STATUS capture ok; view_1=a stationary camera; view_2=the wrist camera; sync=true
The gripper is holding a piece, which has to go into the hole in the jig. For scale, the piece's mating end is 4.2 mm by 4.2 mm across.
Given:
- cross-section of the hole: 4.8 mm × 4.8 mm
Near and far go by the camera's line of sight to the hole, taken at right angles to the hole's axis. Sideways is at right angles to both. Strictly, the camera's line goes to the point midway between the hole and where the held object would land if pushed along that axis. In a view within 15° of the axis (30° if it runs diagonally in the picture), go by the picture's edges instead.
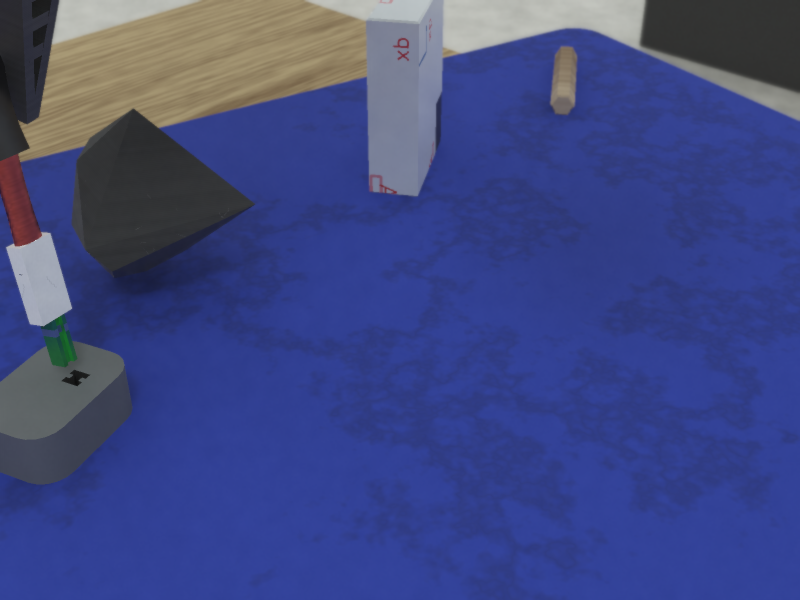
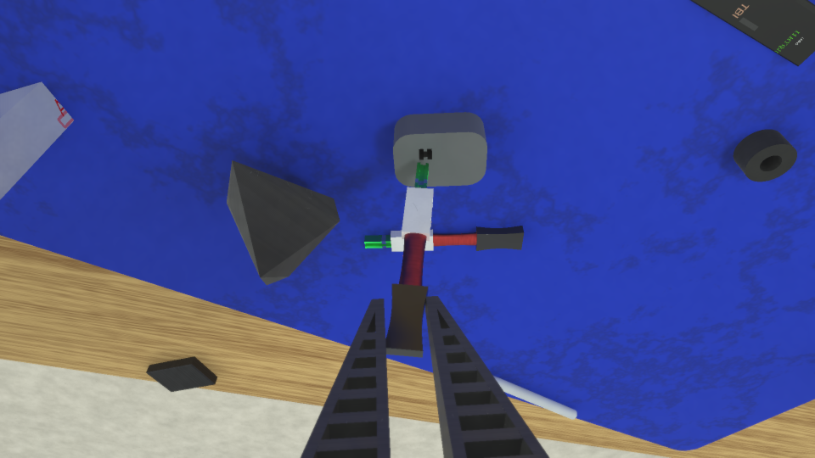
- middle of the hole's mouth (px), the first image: [75, 377]
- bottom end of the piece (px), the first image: [65, 362]
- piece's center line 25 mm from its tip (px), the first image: [36, 265]
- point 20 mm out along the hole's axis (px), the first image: [60, 308]
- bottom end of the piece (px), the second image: [423, 166]
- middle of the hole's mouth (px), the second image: [425, 154]
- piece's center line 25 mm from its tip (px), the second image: [417, 221]
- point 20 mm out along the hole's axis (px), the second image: [426, 188]
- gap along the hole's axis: 0.0029 m
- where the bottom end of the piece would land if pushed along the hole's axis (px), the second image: [422, 161]
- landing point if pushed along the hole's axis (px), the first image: [67, 371]
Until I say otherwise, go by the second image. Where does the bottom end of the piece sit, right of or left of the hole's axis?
left
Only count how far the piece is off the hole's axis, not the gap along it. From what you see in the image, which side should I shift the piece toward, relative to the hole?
The right
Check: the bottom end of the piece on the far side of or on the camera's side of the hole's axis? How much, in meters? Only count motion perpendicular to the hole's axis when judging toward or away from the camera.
0.0034 m to the far side
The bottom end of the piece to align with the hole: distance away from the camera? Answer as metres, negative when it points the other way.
-0.0034
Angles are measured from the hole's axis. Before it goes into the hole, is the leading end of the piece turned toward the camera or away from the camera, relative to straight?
toward
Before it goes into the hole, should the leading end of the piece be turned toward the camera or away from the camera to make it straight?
away
